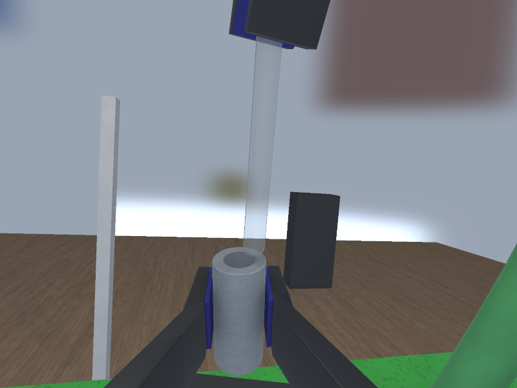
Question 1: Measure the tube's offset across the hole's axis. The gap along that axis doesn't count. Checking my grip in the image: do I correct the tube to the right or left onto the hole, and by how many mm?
Left, 5 mm

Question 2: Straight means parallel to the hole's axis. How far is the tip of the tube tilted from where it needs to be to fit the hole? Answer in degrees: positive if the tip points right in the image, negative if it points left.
-3°

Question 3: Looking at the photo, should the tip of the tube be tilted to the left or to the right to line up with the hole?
To the right.

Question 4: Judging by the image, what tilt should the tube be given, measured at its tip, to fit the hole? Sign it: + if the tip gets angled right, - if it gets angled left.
3°
